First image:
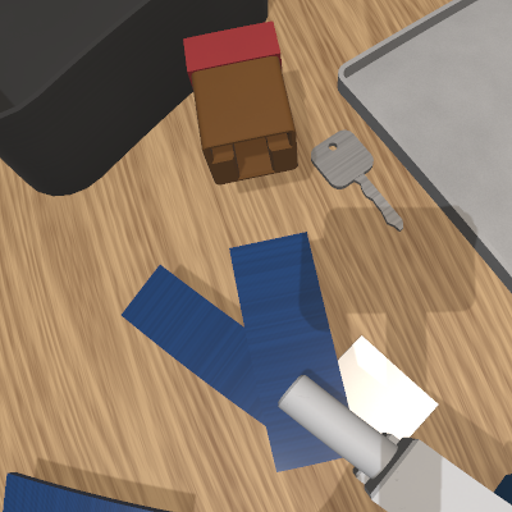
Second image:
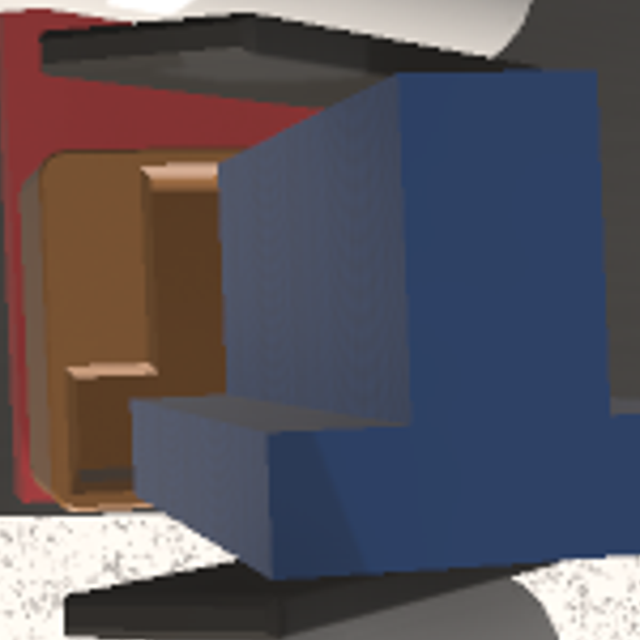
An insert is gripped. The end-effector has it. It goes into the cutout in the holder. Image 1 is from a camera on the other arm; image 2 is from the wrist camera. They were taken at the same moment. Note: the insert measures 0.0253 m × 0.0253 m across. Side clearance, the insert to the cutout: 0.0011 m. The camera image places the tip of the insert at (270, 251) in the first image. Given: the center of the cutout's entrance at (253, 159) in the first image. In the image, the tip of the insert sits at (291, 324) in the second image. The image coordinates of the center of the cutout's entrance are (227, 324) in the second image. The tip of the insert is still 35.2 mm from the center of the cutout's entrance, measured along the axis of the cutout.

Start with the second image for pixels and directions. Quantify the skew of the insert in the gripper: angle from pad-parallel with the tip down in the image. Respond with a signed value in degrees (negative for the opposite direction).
0
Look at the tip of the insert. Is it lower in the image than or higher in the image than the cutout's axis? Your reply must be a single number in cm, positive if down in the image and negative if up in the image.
0.0
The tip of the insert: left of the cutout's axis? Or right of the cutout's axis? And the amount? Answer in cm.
0.0 cm
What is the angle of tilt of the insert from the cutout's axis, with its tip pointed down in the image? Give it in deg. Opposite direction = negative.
0
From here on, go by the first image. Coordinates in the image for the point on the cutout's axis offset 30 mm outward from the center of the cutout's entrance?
(268, 237)
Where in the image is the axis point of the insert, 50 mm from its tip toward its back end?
(303, 397)
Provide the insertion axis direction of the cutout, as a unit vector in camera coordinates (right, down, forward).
[-0.23, -0.91, 0.34]
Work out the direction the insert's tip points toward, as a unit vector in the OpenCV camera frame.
[-0.23, -0.91, 0.35]
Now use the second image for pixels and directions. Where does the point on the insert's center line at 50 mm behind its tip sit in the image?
(423, 320)
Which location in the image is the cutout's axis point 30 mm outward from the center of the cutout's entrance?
(277, 322)
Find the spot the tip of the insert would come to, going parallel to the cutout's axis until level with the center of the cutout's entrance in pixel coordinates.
(231, 327)
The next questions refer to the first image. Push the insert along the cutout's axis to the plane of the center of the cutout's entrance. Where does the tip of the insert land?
(252, 159)
